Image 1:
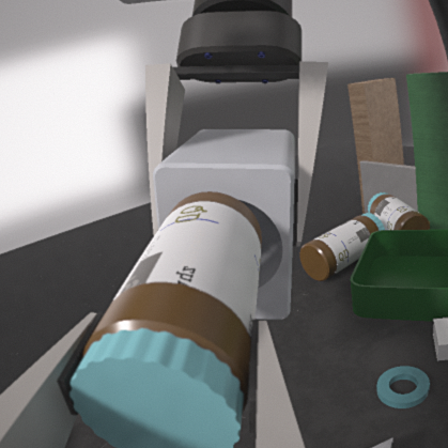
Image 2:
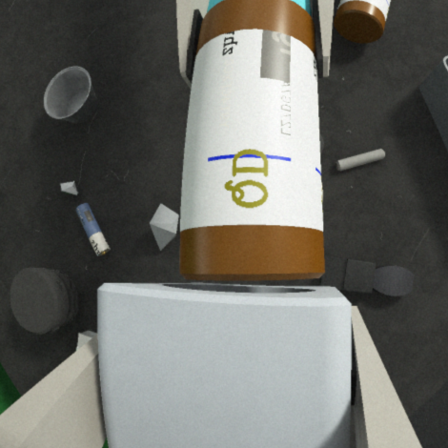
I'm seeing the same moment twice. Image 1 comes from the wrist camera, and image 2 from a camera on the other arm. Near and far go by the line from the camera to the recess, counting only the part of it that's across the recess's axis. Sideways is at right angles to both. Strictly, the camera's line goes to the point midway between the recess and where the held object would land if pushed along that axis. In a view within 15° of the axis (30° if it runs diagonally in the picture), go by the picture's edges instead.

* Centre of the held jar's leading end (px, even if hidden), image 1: (213, 236)
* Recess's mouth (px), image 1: (228, 248)
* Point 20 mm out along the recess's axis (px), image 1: (222, 266)
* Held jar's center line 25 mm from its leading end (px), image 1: (205, 258)
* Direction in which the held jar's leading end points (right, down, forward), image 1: [0.03, -0.33, 0.94]
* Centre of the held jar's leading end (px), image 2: (252, 279)
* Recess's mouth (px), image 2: (239, 288)
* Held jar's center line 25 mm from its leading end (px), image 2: (251, 213)
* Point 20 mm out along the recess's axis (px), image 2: (240, 239)
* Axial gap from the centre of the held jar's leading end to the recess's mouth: 4.0 mm
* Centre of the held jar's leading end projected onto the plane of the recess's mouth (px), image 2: (252, 290)
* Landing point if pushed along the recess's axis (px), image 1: (214, 233)
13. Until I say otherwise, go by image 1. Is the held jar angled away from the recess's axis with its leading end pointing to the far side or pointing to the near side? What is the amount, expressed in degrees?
Far side, 1 degree
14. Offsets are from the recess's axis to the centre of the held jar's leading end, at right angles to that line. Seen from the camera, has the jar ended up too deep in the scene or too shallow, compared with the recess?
Too shallow
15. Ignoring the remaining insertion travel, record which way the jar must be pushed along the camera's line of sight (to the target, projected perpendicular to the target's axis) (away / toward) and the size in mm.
Away, 6.0 mm
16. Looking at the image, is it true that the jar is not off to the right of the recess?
Yes
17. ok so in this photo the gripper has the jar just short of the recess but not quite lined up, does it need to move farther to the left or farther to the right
farther to the right
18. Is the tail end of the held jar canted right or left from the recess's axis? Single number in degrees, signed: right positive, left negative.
+2
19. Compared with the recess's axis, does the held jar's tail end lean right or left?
Right
